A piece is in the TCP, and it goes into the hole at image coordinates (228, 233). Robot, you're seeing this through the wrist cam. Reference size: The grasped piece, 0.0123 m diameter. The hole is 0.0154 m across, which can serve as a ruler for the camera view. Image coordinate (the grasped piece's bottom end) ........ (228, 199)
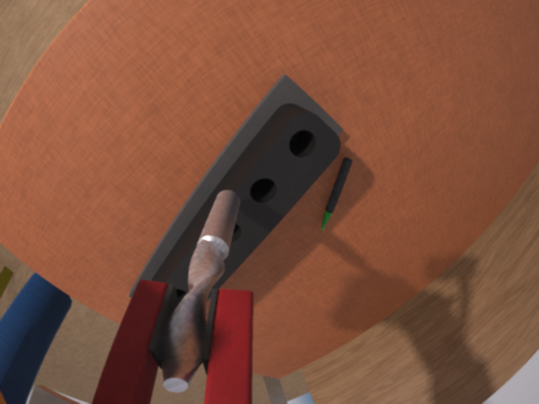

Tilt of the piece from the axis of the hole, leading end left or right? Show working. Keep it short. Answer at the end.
Leading end at (228, 199)
50 mm back along its center line: (208, 264)
If it were straight, that would be at (246, 270)
The difference has a component of 35.7 px left
At about 2.84 px/mm, that's 35.7 / 2.84 = 12.6 mm
Its tail end leans asin(12.6 / 50) = 15° that way, so its leading end points right
Final answer: Right

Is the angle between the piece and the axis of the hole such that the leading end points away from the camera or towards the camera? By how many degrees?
Away, 6°

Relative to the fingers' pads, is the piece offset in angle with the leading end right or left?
Right

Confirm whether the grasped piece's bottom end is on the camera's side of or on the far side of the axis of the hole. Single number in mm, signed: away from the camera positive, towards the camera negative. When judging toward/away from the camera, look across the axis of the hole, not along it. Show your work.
Leading end at (228, 199), hole at (228, 233)
Gap along the axis ≈ 8.3 mm
Pushed straight in, it lands at (226, 192)
Its miss has a component of 40.2 px towards the camera
Scale that way ≈ 1.46 px/mm
Offset = 40.2 / 1.46 = 27.5 mm
Final answer: -27.5
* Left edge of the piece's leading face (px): (219, 200)
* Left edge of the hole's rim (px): (216, 235)
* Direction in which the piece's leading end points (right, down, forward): [0.00, -0.45, 0.89]
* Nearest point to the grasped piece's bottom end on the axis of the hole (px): (230, 241)
